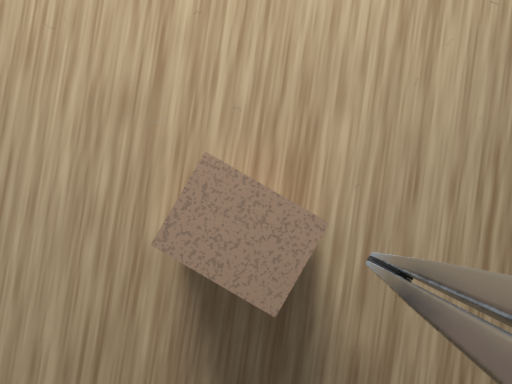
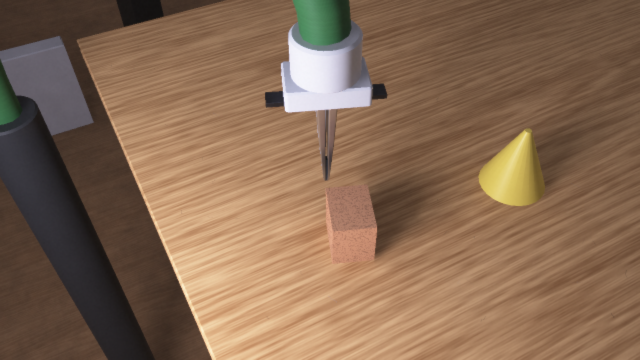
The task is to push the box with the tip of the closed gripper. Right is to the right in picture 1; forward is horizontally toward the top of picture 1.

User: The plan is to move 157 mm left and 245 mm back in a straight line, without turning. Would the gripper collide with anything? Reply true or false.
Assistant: true
